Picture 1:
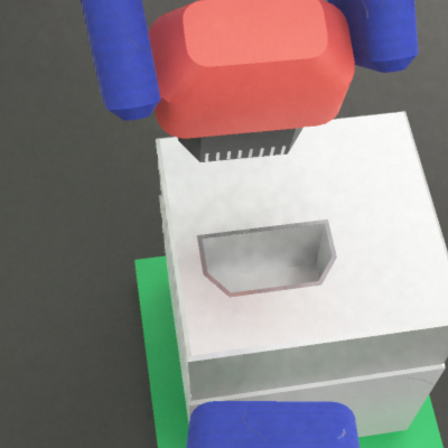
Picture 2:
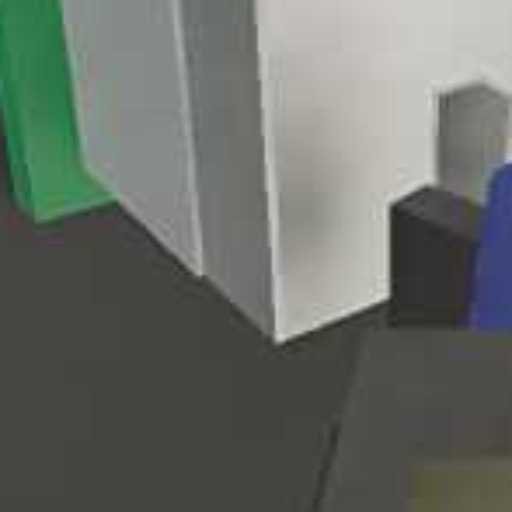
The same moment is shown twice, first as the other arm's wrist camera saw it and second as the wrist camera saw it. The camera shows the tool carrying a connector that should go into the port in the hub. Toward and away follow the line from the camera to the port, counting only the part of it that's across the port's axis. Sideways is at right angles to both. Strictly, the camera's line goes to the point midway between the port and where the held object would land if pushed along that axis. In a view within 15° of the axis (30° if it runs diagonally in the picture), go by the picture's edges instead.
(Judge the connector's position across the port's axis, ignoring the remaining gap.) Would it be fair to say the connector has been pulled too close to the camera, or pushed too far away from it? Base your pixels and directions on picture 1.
pushed

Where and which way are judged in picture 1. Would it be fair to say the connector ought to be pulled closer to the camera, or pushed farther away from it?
pulled

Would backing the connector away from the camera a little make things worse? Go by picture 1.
Yes

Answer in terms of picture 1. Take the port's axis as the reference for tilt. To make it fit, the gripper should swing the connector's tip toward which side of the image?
Right

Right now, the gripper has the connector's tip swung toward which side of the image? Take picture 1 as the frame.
Left

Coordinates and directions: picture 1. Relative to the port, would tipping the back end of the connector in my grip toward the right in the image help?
No

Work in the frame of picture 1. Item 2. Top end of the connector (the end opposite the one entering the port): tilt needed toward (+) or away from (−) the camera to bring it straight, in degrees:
-14°

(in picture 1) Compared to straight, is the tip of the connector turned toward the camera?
No

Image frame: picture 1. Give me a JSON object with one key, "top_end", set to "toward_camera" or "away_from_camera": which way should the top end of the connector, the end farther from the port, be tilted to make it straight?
{"top_end": "away_from_camera"}

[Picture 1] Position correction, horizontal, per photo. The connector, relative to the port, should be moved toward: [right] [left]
Right

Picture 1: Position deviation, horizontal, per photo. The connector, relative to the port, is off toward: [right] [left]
Left
